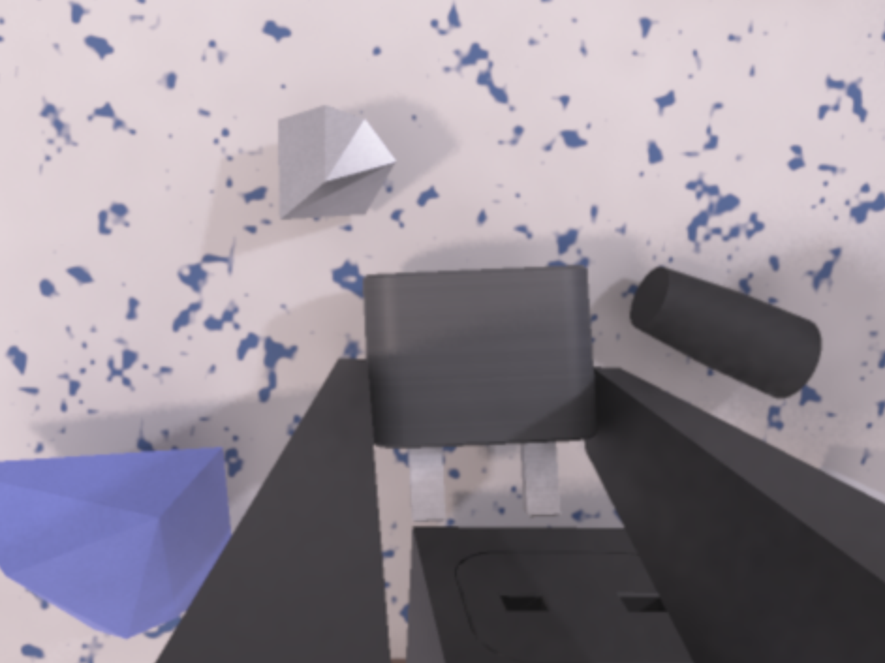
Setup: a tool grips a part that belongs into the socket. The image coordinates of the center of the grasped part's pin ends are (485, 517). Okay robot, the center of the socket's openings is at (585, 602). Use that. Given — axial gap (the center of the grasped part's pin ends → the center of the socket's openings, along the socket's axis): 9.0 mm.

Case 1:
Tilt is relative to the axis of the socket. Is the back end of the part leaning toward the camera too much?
No

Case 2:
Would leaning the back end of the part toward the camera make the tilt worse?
No

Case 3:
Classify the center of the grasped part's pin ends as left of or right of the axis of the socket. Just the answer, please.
left

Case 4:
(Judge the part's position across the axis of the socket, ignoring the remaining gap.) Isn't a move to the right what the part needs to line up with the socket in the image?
Yes

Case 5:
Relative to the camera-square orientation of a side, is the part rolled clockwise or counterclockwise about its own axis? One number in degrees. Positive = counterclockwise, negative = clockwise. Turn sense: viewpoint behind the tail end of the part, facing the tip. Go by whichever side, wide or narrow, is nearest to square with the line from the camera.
8

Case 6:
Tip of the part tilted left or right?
Right

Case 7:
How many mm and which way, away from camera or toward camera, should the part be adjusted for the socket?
9.3 mm toward the camera.

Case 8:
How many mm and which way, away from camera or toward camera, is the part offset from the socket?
9.3 mm away from the camera.
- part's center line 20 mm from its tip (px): (479, 412)
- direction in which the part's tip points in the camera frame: [0.04, 1.00, -0.07]
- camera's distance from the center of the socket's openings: 17.5 cm
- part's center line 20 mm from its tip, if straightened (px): (491, 418)
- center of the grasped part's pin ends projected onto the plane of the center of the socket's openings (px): (482, 560)
